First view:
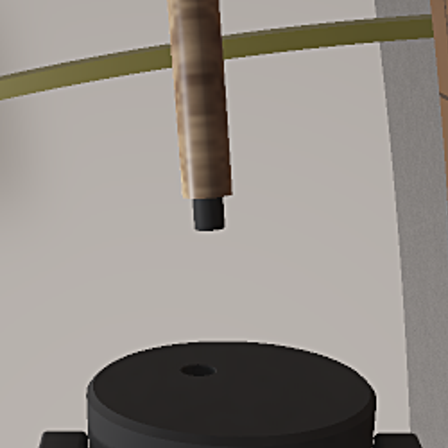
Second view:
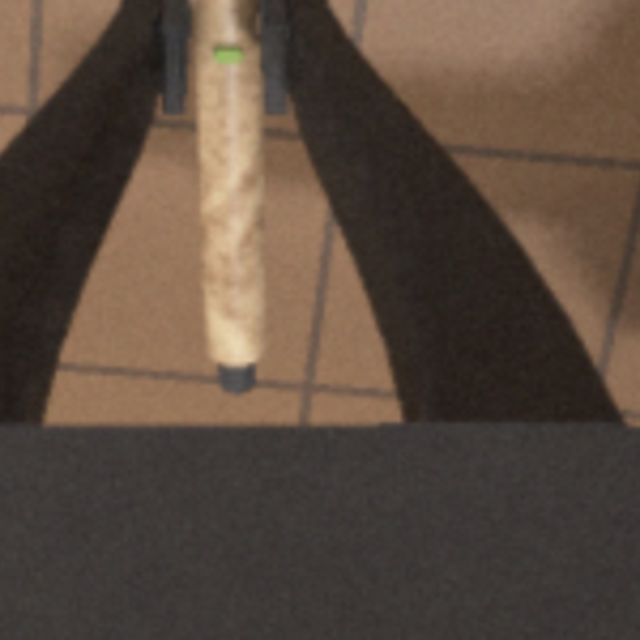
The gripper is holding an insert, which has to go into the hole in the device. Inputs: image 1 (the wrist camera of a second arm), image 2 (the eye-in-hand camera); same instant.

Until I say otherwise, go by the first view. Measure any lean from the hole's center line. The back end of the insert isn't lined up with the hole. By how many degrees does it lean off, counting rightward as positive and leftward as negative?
-4.2°
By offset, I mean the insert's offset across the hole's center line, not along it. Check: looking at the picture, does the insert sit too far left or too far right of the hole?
Too far right
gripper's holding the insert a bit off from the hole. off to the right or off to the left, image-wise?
to the right
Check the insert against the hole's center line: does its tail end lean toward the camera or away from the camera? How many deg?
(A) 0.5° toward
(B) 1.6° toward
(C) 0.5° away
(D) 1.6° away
D
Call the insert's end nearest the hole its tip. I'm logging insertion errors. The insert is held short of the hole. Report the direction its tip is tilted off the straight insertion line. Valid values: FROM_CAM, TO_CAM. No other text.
TO_CAM
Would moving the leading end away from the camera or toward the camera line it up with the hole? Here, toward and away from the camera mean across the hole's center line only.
toward
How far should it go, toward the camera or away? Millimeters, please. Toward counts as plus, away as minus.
+2.7 mm
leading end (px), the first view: (209, 228)
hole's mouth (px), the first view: (198, 370)
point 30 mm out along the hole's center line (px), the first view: (199, 156)
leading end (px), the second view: (237, 383)
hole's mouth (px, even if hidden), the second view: (260, 547)
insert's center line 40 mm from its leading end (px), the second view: (228, 50)
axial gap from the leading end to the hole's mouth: 19.7 mm
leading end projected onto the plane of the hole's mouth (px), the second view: (236, 539)
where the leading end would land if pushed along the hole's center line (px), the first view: (208, 364)
